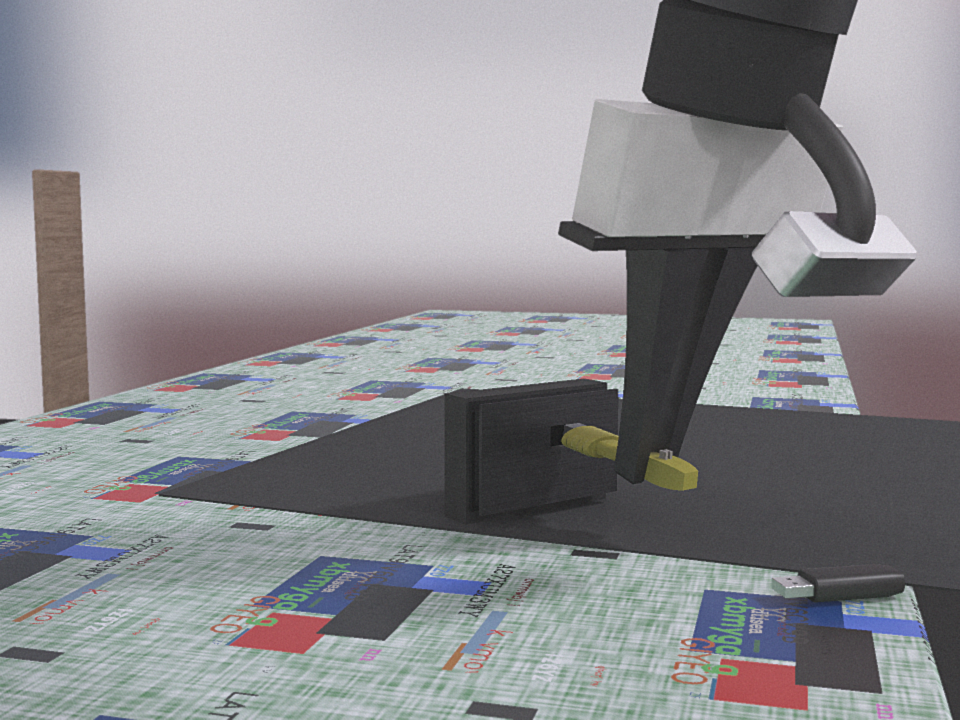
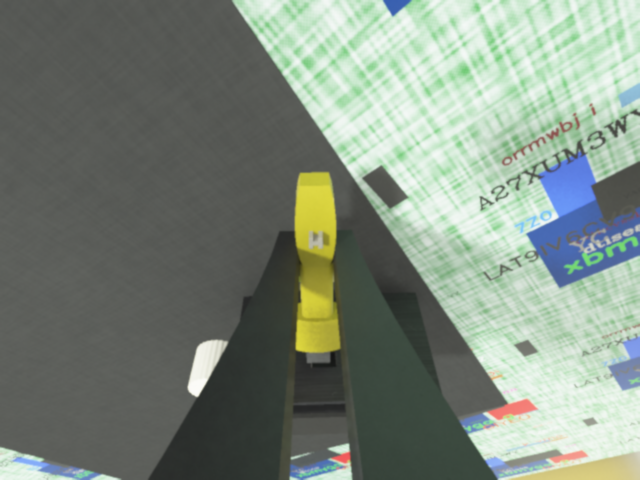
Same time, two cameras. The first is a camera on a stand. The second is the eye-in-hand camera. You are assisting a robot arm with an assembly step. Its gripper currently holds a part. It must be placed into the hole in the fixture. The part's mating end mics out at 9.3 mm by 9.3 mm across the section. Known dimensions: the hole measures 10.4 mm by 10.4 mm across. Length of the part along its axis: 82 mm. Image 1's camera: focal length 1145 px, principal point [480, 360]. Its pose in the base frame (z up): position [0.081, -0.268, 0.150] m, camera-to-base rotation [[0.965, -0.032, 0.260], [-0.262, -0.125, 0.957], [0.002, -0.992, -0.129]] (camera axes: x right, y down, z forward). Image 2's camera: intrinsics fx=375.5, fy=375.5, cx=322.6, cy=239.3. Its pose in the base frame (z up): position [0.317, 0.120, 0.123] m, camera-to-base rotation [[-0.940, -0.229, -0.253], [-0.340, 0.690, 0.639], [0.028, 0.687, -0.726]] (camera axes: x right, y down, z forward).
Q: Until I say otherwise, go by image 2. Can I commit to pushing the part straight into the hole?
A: Not yet. Swing the part's back end 6 degrees to the near side, pivoting on its tip. Shift the part 2.3 mm right and 2.2 mm to the far side. Then guide it straight in.
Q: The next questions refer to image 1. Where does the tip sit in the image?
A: [570, 432]
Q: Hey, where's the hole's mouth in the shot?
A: [559, 435]
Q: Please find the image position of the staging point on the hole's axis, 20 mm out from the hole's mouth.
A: [585, 442]
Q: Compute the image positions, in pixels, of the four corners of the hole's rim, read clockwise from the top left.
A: [551, 426], [567, 424], [567, 445], [550, 447]
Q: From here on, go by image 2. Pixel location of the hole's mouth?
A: [323, 355]
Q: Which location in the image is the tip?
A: [318, 353]
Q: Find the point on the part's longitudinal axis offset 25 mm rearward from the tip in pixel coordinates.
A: [317, 313]
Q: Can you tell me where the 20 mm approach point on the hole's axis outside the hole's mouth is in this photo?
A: [323, 329]
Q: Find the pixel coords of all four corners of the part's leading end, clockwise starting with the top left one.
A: [307, 344], [328, 344], [329, 362], [307, 362]
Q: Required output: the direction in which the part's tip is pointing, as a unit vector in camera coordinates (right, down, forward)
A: [0.01, 0.79, 0.61]
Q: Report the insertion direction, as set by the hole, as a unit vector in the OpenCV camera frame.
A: [0.00, 0.73, 0.69]
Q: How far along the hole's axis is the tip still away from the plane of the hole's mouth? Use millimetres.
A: 5.9 mm
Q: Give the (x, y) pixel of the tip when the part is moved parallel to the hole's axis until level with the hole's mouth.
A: [318, 360]
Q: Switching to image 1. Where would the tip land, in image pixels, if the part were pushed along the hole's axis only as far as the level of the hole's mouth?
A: [562, 431]
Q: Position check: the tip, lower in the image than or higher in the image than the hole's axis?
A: Higher
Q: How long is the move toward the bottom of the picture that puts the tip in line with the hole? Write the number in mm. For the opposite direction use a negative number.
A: 2.8
